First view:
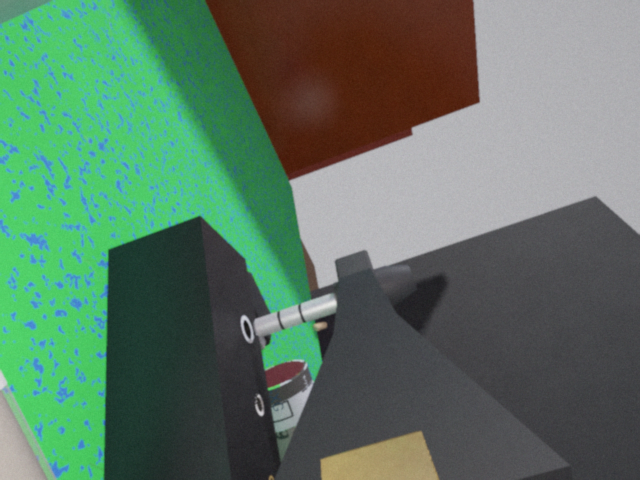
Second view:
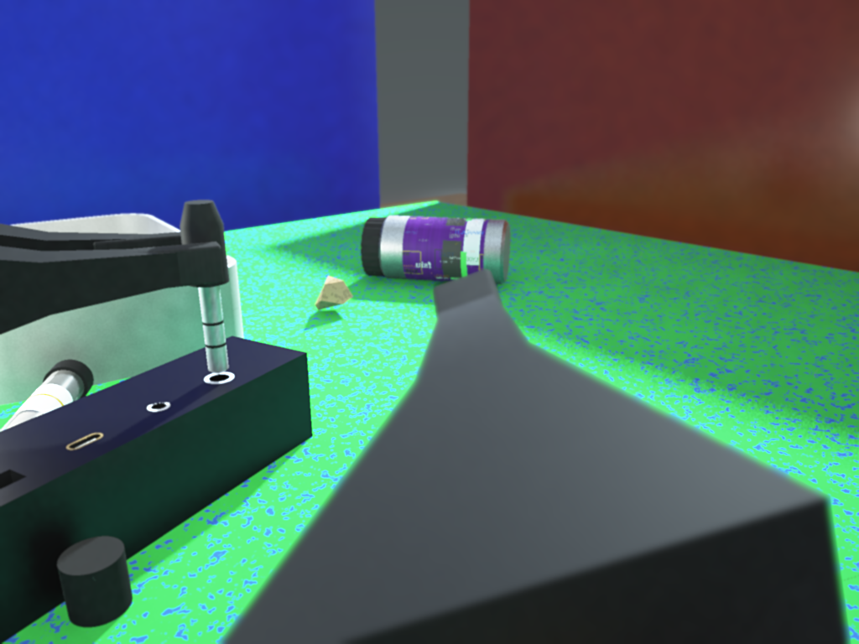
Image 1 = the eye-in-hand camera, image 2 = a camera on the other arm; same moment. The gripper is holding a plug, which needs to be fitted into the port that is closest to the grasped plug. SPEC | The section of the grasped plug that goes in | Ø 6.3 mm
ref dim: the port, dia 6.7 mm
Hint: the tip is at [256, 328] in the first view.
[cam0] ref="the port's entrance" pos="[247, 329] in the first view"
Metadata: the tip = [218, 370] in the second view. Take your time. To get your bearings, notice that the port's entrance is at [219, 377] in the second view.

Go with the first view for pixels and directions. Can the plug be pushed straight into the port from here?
No. Move the plug 1 mm toward the top of the picture. Then slide it straight in.
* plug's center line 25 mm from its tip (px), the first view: [325, 305]
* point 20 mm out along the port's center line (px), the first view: [302, 311]
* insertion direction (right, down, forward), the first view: [-0.94, 0.33, 0.11]
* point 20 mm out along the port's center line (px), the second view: [212, 320]
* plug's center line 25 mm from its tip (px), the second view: [210, 297]
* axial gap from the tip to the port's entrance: 3 mm
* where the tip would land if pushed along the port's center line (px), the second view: [219, 378]
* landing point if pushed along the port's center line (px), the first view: [248, 331]
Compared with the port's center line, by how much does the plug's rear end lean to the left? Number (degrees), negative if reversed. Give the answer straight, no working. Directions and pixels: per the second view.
0
